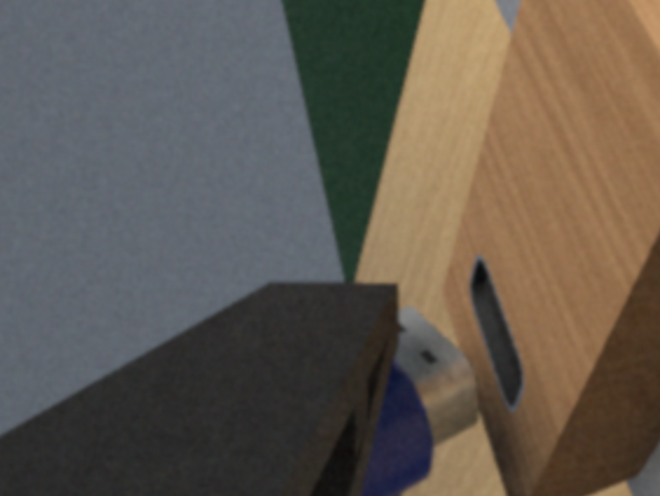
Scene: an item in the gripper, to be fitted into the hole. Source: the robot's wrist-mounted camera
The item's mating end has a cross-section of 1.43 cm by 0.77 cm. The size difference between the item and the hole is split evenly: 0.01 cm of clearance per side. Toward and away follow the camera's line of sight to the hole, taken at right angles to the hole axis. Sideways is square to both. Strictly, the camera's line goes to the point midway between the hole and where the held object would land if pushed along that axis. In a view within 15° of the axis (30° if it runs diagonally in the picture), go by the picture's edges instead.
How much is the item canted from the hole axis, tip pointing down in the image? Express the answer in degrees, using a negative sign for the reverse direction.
-9
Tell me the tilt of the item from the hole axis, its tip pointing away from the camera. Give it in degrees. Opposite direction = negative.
7
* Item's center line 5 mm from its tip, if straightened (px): (392, 377)
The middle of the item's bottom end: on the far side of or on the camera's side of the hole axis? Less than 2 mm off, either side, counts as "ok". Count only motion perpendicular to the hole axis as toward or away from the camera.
ok
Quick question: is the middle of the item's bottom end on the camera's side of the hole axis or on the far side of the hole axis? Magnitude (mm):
Camera's side, 1 mm
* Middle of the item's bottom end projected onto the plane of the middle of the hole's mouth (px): (499, 344)
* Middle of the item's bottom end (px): (442, 362)
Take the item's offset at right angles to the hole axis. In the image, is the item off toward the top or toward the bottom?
Bottom
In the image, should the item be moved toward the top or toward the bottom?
Top
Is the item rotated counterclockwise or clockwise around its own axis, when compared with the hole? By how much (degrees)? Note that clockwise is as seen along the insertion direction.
Counterclockwise, 30 degrees
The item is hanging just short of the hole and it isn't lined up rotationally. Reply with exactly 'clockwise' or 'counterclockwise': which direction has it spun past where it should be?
counterclockwise
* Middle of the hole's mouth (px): (495, 331)
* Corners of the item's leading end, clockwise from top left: (405, 297), (477, 363), (481, 433), (410, 361)
